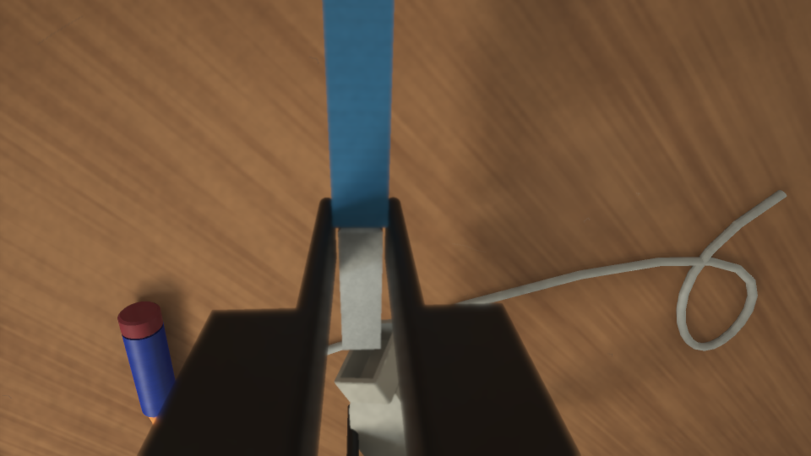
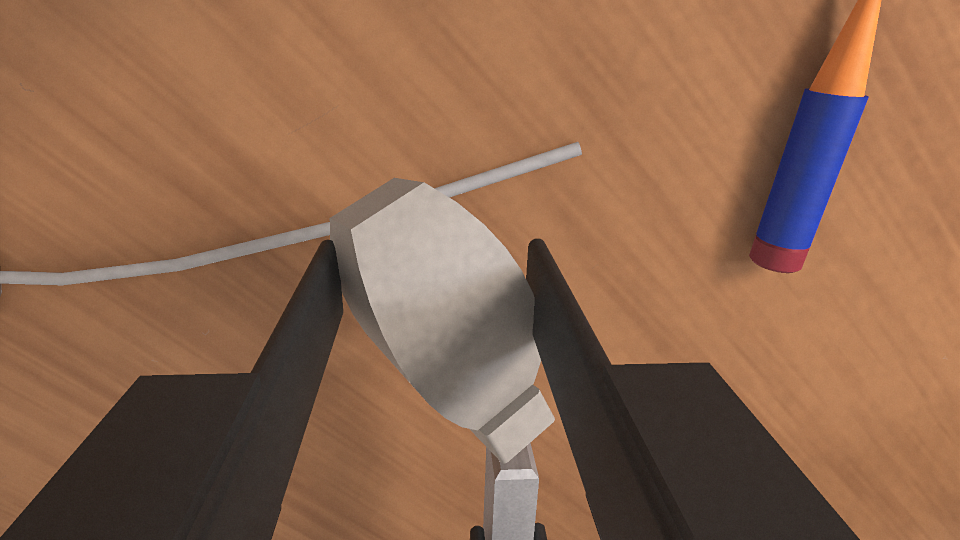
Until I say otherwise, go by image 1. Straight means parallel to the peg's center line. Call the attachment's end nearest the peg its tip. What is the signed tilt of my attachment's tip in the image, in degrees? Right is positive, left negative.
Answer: -27.0°

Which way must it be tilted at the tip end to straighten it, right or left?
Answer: right

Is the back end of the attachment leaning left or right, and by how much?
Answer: Right, 27.0°

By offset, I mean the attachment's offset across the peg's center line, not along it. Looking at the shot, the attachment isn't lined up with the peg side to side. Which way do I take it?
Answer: Left

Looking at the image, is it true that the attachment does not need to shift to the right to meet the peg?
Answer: Yes
